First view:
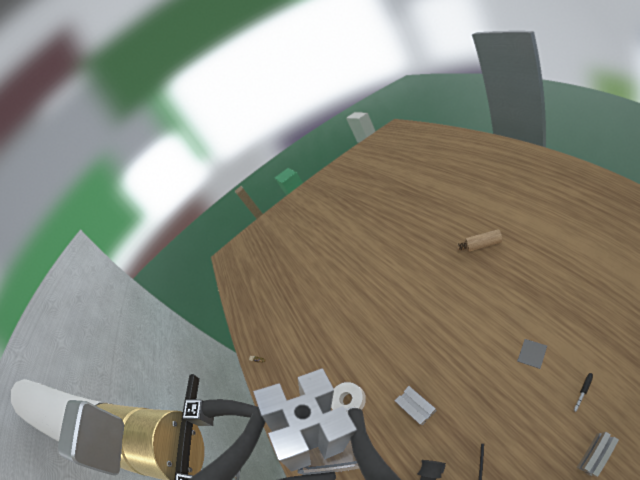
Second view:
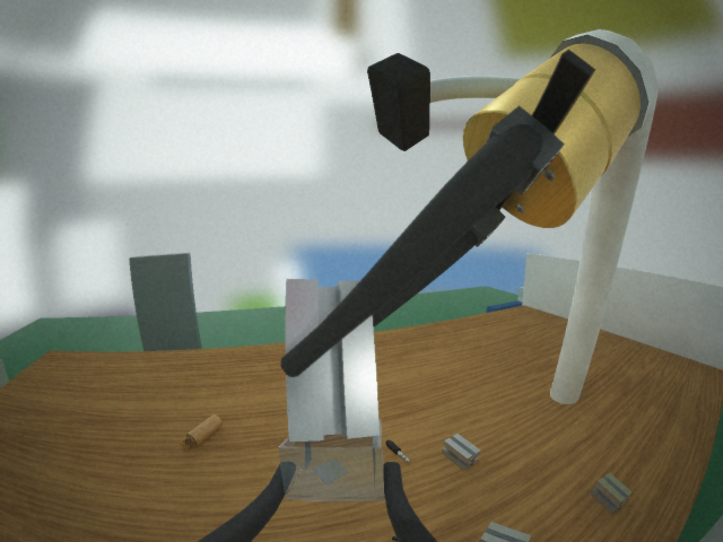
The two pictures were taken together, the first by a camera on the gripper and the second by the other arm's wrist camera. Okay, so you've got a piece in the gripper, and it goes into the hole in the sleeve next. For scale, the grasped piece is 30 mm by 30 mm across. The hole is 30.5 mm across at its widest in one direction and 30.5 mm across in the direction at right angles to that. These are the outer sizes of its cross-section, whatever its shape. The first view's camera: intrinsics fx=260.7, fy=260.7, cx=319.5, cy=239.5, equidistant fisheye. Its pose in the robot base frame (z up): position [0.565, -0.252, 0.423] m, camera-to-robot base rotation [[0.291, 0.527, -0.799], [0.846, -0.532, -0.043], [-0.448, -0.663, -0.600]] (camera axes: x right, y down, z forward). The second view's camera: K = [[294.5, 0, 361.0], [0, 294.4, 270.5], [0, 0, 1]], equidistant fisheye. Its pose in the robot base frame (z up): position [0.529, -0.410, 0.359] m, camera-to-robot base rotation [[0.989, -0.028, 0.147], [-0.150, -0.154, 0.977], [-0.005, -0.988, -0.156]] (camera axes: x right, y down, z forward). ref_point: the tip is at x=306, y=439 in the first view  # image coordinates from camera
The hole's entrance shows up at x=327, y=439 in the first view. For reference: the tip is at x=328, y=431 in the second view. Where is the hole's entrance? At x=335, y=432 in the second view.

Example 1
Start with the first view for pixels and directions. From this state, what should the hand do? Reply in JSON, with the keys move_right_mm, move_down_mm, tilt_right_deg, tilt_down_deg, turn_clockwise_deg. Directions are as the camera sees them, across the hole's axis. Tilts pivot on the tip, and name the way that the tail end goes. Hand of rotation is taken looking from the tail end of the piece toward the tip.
{"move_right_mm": 11.4, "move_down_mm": -0.4, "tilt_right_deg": -7, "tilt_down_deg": 1, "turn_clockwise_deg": 18}
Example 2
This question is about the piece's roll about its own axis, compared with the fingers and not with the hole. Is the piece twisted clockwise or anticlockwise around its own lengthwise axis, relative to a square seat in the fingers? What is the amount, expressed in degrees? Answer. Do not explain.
Anticlockwise, 23 degrees
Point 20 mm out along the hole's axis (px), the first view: x=324, y=433
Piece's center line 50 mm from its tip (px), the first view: x=303, y=415
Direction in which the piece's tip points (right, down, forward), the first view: [-0.02, 0.82, 0.57]
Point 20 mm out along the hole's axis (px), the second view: x=332, y=386
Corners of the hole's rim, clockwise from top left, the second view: x=308, y=421, x=373, y=420, x=372, y=444, x=289, y=444
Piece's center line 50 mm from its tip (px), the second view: x=323, y=303
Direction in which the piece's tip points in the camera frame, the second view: [0.05, 0.94, -0.33]
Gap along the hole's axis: 4.4 mm
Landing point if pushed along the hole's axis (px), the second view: x=329, y=441
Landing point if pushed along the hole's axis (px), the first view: x=307, y=440
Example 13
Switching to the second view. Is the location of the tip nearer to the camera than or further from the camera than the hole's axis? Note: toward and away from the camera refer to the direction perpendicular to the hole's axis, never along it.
Nearer
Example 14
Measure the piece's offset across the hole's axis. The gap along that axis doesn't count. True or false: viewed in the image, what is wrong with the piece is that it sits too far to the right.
False
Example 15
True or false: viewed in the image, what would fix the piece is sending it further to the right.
True
